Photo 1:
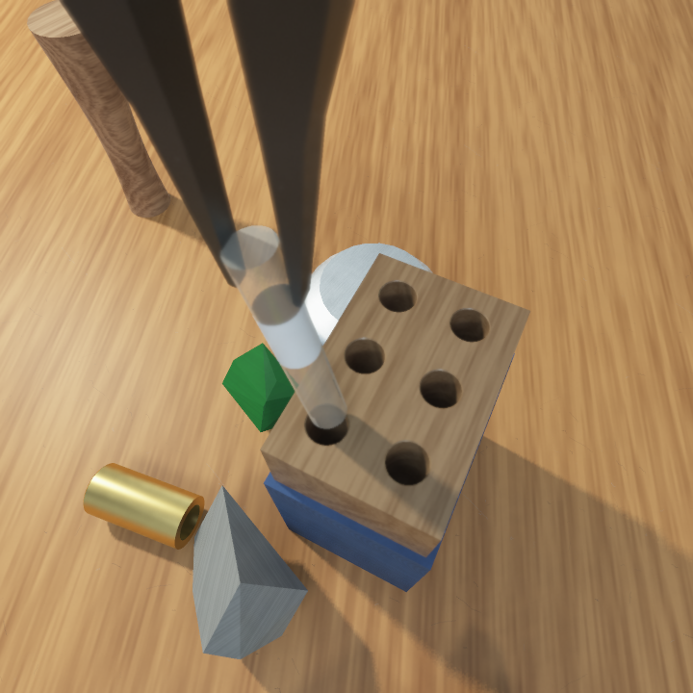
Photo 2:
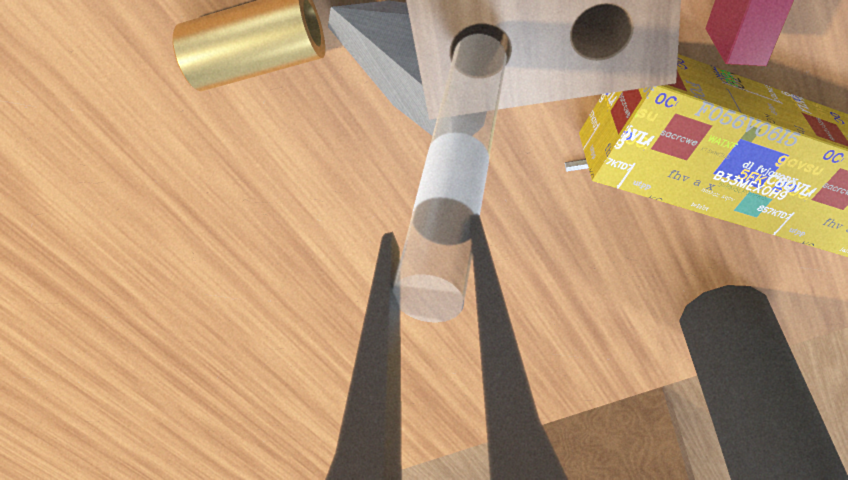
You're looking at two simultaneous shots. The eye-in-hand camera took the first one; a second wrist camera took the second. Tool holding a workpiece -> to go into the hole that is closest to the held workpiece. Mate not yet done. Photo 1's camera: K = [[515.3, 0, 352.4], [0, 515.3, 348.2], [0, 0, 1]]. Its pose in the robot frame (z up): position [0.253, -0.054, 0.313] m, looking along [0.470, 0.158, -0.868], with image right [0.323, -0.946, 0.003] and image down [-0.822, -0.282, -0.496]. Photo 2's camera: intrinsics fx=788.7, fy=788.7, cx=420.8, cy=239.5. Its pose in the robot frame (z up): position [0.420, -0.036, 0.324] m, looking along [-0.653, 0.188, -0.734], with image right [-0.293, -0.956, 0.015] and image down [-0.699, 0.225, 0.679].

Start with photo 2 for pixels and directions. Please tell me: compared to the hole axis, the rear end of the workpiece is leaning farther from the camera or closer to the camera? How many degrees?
Farther, 1.0°
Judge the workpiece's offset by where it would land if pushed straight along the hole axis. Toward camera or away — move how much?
2.3 mm away from the camera.
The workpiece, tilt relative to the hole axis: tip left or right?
Right
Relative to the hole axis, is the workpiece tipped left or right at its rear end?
Left
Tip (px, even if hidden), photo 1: (329, 412)
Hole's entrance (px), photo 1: (327, 424)
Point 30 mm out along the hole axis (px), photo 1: (323, 388)
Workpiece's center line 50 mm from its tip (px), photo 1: (289, 330)
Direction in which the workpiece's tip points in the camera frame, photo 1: [0.18, 0.55, 0.82]
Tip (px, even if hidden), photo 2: (480, 55)
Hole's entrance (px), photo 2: (480, 51)
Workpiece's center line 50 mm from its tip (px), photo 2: (452, 183)
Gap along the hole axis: 5.9 mm
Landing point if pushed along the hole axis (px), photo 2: (479, 43)
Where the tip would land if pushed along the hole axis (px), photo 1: (329, 418)
